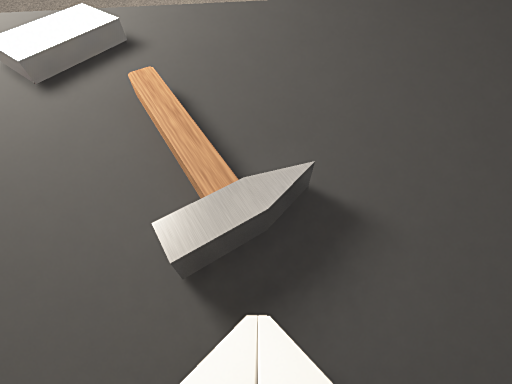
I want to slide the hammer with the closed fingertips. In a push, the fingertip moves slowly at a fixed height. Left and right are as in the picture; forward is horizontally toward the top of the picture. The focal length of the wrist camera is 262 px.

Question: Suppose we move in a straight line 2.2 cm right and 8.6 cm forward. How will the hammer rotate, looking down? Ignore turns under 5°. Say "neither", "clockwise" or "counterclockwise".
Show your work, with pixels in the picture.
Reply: The push goes from (257, 319) to (292, 167).
In the picture, it goes mostly up.
The center of mass is at (225, 206). Projected to the push's height, it's at (224, 202).
The push's line passes right of the center of mass.
Pushing up, right of the center of mass, turns it counterclockwise.
Answer: counterclockwise
